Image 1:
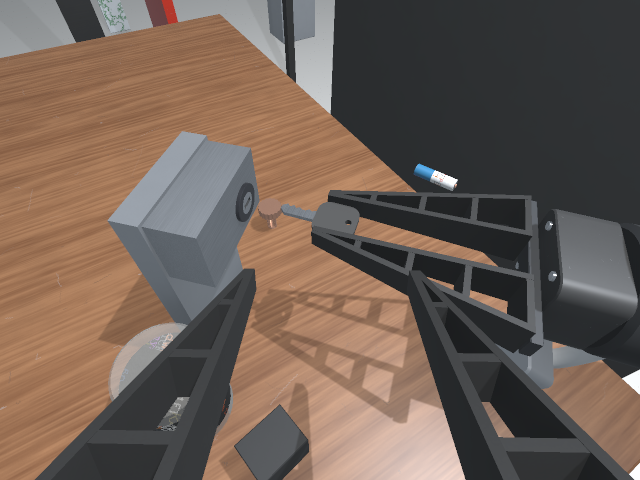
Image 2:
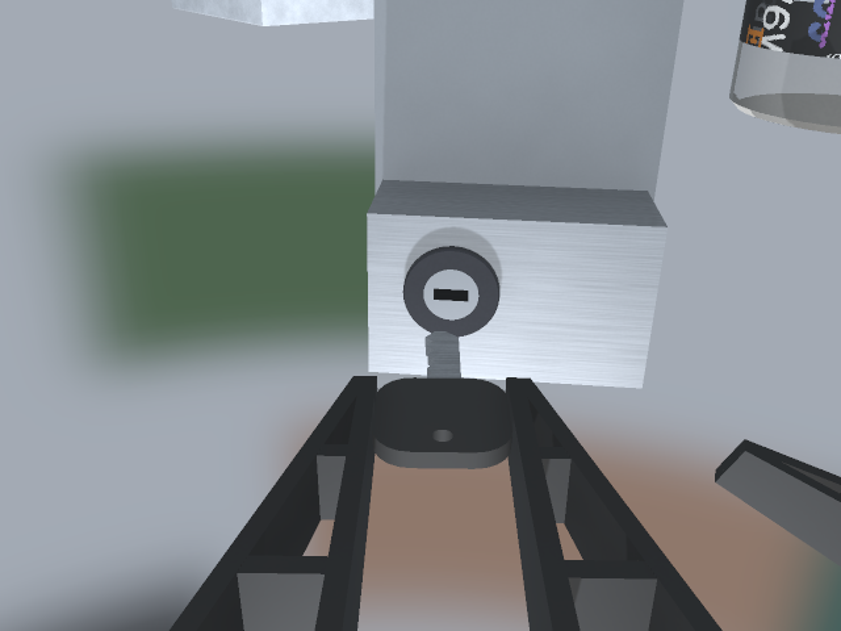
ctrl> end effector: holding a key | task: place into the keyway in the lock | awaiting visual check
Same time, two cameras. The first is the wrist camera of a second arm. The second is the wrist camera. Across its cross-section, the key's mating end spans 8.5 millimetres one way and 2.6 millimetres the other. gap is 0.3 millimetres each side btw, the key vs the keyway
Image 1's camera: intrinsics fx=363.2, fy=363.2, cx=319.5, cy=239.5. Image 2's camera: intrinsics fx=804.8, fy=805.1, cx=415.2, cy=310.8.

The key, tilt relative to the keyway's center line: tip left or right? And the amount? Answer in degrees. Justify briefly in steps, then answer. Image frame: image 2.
Tip at [440, 336]
30 mm back along its center line: [441, 404]
If it were straight, that would be at [430, 403]
The difference has a component of 11.1 px right
At about 4.9 px/mm, that's 11.1 / 4.9 = 2.3 mm
Its rear end leans asin(2.3 / 30) = 4° that way, so its tip points left
Answer: 4° left
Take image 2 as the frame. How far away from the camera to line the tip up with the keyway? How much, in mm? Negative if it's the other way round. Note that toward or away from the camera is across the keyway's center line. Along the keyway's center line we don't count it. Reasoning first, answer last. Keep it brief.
Image 2: tip at [440, 336], keyway at [451, 295]
Image 1: tip at [281, 207], keyway at [247, 202]
Let g be the gap along the axis, d the offset away from image 2's camera, and s the offset to the right in image 2
s ≈ -1.2 mm
In image 2 it looks 10.1 mm out along the axis: 0.42 g + 0.91 d + 0.01 s = 10.1
In image 1 it looks 21.6 mm out along the axis: 0.94 g - 0.24 d - 0.26 s = 21.6
Solving: g = 22.8 mm, d = 0.6 mm
Answer: -0.6
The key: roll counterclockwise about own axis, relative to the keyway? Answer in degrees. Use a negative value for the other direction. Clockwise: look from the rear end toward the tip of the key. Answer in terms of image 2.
1
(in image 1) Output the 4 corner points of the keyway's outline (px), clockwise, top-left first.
[249, 196], [250, 199], [245, 209], [244, 206]
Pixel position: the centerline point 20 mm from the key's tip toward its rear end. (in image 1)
[311, 215]
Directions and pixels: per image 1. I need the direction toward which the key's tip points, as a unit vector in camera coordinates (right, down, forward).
[-0.95, -0.25, 0.19]
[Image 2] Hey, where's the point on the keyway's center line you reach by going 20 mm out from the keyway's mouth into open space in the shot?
[446, 329]
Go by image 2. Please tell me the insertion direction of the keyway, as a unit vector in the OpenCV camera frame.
[0.10, -0.43, 0.90]
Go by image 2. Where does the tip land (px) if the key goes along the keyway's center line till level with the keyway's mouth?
[446, 296]
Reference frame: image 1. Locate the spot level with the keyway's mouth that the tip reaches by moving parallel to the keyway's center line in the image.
[248, 201]
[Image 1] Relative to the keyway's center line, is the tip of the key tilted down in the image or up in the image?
up
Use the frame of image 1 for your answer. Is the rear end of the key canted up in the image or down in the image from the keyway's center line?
down
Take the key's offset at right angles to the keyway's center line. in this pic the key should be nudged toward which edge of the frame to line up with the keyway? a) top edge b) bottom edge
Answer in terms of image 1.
b
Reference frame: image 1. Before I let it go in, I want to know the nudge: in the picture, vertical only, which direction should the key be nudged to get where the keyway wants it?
Down
